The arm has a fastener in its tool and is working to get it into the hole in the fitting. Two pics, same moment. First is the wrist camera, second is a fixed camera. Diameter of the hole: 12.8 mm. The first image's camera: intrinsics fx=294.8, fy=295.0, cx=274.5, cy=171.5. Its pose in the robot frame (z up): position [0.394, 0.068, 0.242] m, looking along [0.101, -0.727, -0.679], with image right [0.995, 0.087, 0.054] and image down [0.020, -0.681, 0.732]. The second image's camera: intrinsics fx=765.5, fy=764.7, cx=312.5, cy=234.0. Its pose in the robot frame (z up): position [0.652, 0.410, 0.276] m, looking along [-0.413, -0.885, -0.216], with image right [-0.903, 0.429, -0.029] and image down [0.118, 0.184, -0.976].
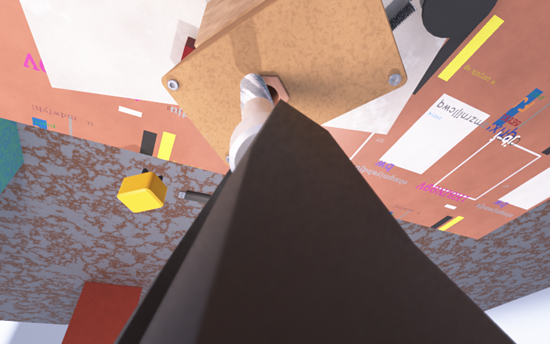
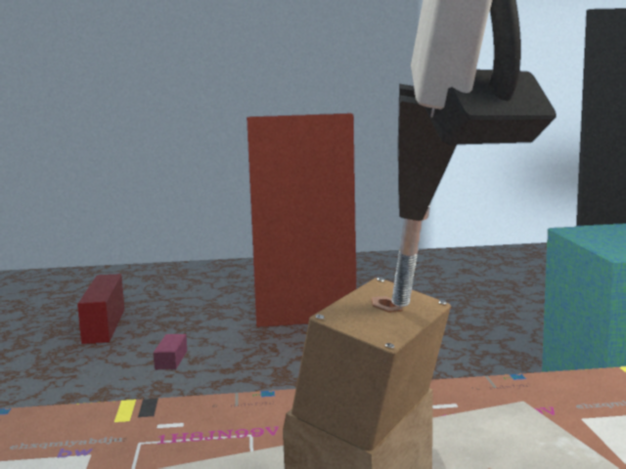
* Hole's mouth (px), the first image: [265, 97]
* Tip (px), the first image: [252, 86]
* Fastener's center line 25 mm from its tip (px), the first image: [256, 101]
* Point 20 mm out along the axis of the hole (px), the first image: [261, 115]
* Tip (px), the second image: [400, 302]
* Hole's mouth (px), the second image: [387, 302]
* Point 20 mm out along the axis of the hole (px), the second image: [393, 275]
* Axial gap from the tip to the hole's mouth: 3.5 mm
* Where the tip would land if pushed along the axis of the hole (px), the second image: [399, 306]
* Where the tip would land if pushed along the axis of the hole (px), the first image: [253, 83]
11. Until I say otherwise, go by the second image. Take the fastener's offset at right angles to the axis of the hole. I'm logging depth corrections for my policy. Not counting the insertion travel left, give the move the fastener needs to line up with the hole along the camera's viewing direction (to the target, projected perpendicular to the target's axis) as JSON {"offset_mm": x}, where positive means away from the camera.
{"offset_mm": 1.5}
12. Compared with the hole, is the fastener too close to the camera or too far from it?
Too close
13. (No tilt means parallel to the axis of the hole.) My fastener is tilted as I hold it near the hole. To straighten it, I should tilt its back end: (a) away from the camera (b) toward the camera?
a
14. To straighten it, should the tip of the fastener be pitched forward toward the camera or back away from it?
The tip should be pitched forward toward the camera.
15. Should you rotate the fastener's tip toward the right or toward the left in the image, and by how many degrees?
Toward the left, 4°
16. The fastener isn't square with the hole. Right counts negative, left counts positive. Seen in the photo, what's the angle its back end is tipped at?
4°
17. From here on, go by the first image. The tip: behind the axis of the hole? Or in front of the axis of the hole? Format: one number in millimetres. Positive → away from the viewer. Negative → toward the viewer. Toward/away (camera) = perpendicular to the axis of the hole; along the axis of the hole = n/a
-4.6
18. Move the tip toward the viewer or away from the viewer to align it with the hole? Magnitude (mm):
4.6 mm away
